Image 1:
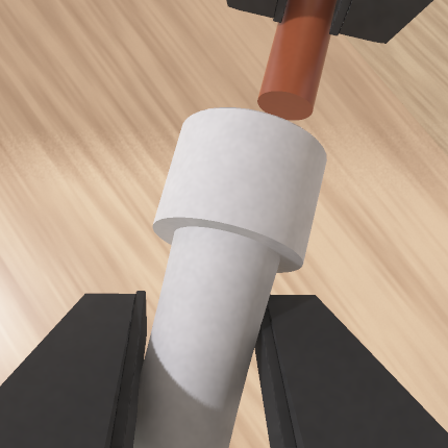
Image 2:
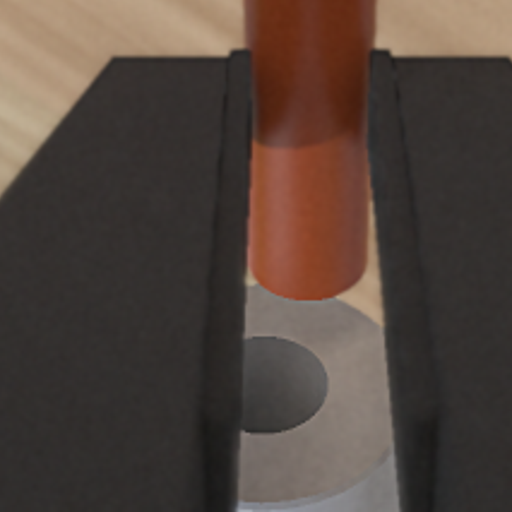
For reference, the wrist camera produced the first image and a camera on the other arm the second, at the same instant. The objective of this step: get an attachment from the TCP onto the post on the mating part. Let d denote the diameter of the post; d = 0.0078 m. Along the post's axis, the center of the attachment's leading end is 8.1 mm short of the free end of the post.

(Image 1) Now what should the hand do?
Move the attachment 2.8 mm right and 2.9 mm to the far side. Then guide it straight on.
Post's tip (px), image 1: (284, 106)
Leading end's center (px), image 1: (253, 145)
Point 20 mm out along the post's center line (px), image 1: (250, 241)
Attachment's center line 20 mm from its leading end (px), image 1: (215, 290)
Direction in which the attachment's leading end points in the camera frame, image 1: [0.26, -0.94, 0.24]
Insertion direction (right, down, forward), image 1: [0.26, -0.94, 0.23]
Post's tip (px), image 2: (307, 257)
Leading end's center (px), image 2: (263, 383)
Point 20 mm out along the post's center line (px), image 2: (305, 472)
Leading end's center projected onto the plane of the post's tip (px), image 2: (262, 289)
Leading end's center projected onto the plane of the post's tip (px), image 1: (267, 91)
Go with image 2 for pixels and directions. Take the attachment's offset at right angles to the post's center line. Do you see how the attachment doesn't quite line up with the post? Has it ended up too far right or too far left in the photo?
It's ended up too far left.
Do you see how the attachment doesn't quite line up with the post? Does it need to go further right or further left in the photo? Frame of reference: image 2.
It needs to go further right.
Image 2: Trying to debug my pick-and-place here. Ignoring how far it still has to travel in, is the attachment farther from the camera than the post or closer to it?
Closer
